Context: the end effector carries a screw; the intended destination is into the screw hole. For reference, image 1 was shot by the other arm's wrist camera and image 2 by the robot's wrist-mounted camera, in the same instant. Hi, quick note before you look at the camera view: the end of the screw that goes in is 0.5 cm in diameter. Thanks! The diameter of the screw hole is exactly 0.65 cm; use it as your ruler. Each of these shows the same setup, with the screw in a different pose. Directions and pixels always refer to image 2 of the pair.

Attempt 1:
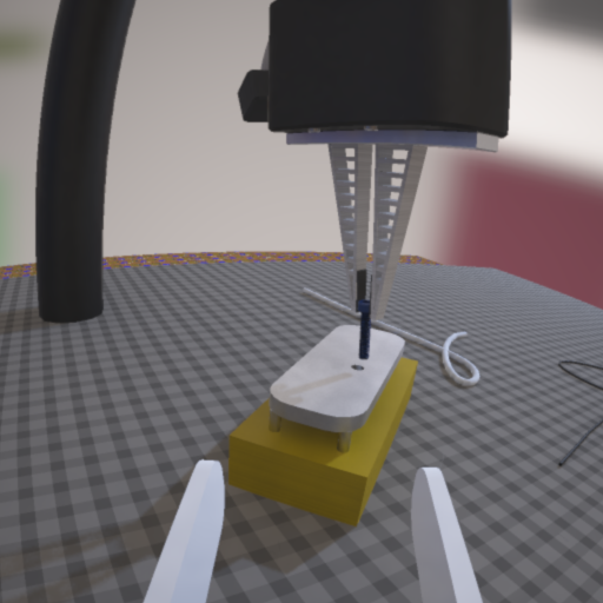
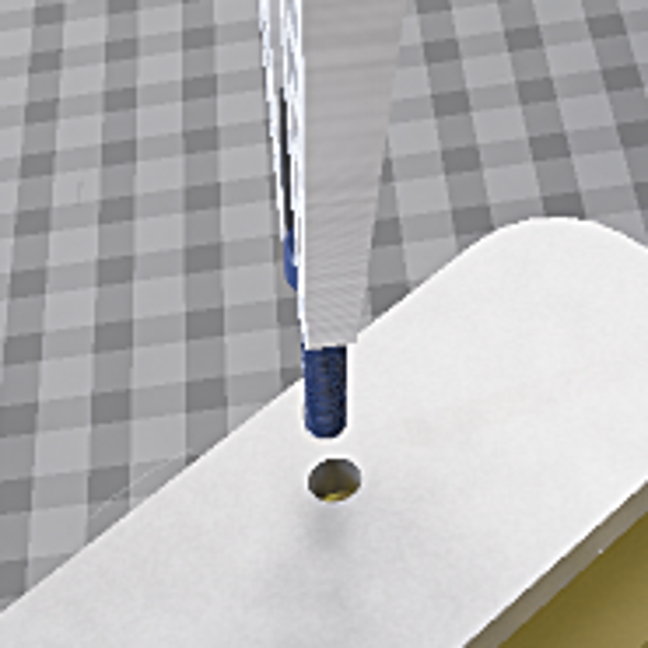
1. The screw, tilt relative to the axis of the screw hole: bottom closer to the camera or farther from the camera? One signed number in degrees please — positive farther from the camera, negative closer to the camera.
2
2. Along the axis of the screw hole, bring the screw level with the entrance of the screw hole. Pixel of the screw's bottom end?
[331, 458]

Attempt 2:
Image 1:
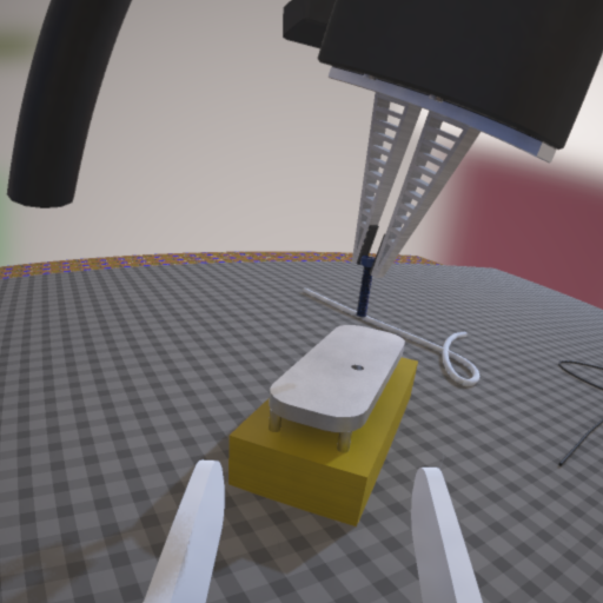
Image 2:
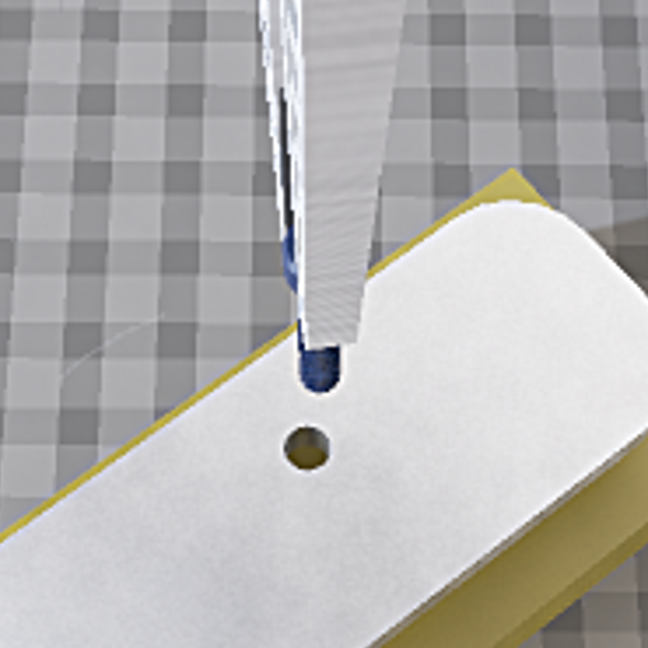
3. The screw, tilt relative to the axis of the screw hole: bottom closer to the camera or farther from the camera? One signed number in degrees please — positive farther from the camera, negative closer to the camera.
0
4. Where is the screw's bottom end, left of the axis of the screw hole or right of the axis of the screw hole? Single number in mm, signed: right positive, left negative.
2
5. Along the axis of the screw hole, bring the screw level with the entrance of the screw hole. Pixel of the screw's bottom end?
[318, 459]

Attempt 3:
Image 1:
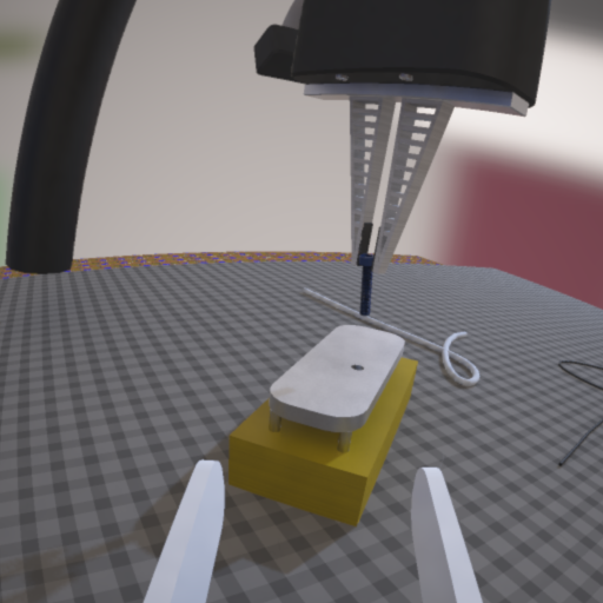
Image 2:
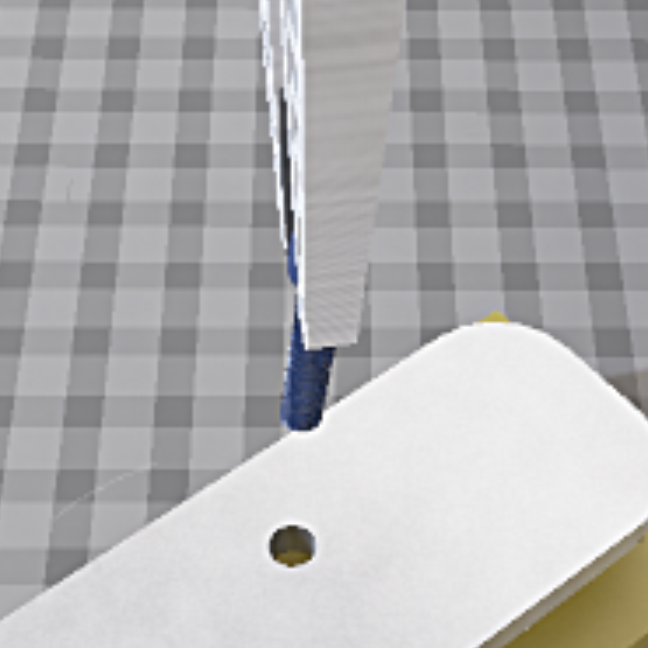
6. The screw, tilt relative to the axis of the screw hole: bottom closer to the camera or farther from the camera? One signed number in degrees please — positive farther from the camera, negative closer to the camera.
0
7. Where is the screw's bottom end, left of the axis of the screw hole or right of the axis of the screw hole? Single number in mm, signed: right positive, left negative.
2
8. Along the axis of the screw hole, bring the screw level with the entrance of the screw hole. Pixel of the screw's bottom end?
[304, 540]

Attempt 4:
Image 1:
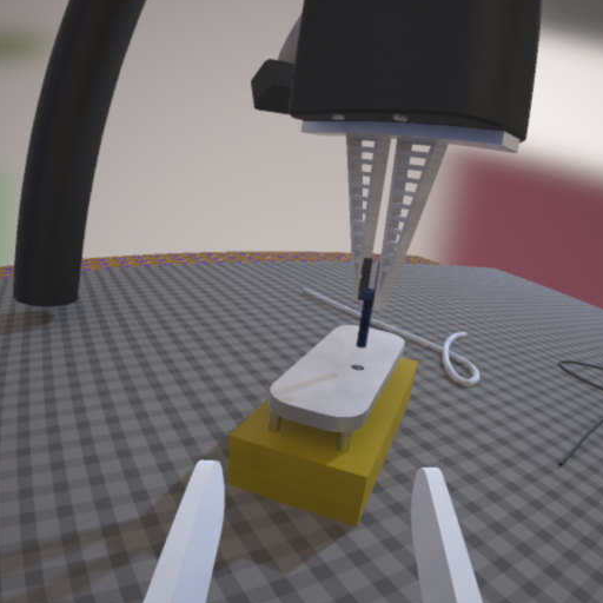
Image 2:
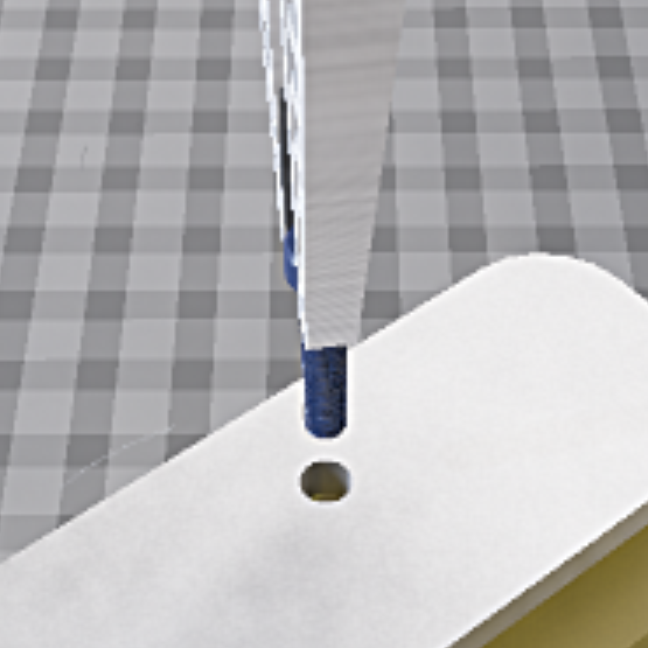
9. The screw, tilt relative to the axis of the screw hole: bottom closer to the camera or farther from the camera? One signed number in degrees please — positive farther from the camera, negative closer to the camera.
0
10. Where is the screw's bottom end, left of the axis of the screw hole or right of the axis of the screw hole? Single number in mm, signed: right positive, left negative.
0
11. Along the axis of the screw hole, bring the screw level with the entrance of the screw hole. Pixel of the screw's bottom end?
[325, 481]
